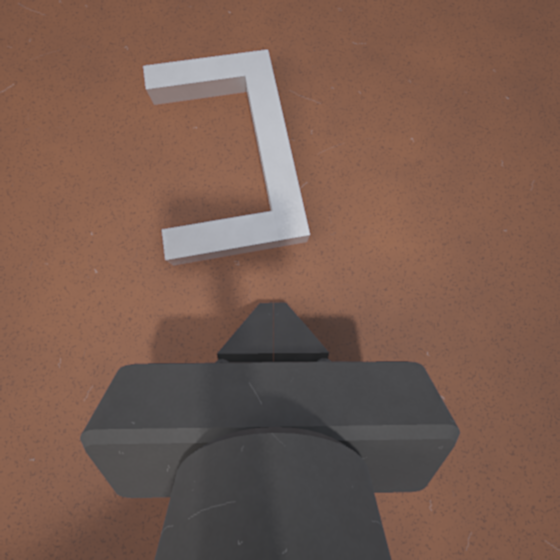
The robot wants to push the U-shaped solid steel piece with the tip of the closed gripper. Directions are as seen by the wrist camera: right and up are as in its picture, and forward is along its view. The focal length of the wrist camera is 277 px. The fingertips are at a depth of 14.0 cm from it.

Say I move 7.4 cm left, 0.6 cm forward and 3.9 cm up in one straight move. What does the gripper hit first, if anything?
The U-shaped solid steel piece

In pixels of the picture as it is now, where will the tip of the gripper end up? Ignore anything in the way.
(132, 233)
